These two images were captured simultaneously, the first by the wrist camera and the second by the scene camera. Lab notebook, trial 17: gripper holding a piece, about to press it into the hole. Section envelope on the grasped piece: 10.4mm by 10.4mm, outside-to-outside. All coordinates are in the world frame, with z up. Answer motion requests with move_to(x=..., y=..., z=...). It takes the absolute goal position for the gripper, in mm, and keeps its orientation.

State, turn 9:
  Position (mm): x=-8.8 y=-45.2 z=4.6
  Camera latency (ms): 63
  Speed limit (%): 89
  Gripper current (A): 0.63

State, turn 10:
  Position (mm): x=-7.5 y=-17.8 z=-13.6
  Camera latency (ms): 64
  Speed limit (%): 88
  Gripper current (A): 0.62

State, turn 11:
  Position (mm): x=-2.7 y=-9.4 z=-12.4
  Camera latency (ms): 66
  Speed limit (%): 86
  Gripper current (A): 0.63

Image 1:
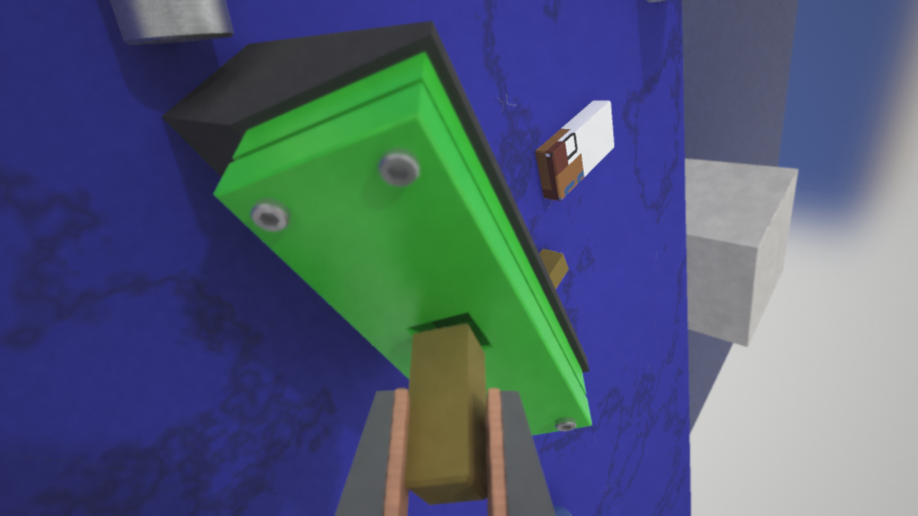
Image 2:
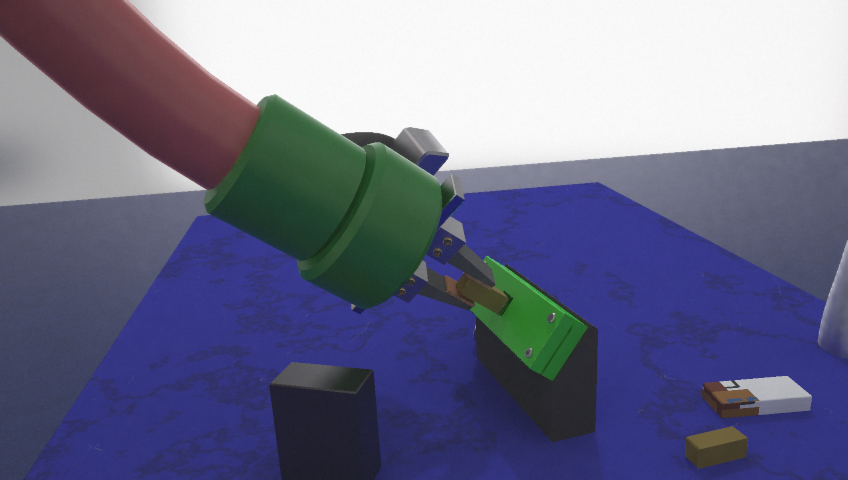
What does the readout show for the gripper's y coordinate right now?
-9.4
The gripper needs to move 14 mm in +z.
move_to(x=-2.7, y=-9.4, z=1.6)
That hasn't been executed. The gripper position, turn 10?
x=-7.5 y=-17.8 z=-13.6
